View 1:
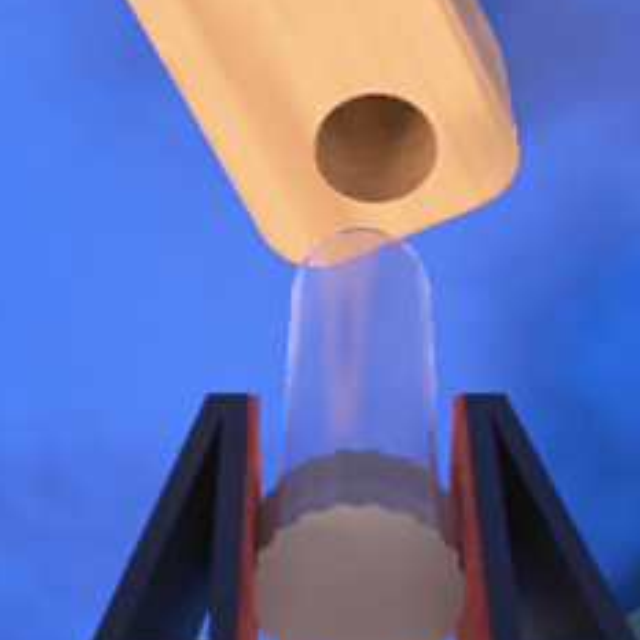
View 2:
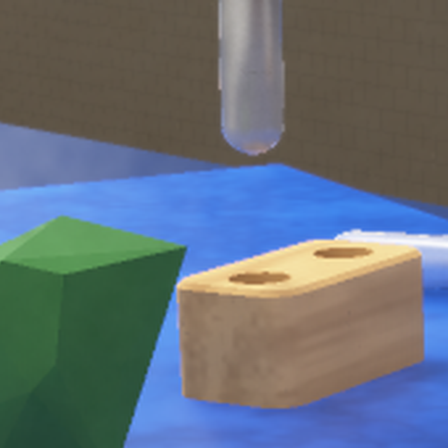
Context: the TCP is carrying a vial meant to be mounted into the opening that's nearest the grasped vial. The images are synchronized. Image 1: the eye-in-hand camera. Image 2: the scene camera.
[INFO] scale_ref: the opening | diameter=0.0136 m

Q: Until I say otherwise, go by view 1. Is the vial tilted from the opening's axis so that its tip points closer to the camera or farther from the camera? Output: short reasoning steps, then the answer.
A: If it were straight, the vial would be seen about 31° from end-on
It's seen about 29° from end-on
Its back end leans 31 - 29 = 2° closer to the camera, so its tip points farther from the camera
Answer: Farther

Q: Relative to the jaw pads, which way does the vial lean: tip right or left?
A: Right

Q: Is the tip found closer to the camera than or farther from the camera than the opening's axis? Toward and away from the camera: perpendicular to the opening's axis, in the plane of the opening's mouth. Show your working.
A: View 1: tip at (361, 263), opening at (375, 149)
View 2: tip at (253, 153), opening at (259, 278)
Let g be the gap along the axis, d the offset away from view 1's camera, and s the offset to the right in view 1
s ≈ -1.8 mm
In view 1 it looks 11.1 mm out along the axis: 0.46 g + 0.89 d + 0.01 s = 11.1
In view 2 it looks 26.0 mm out along the axis: 0.98 g - 0.1 d - 0.16 s = 26.0
Solving: g = 26.1 mm, d = -1.0 mm
Answer: Closer
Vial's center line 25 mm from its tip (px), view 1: (360, 402)
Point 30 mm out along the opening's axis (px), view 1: (381, 292)
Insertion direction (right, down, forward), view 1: [0.01, -0.49, 0.87]
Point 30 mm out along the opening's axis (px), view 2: (253, 135)
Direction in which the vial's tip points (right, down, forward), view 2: [0.00, 0.96, 0.27]
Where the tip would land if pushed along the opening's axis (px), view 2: (259, 276)
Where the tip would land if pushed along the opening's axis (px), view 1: (359, 142)
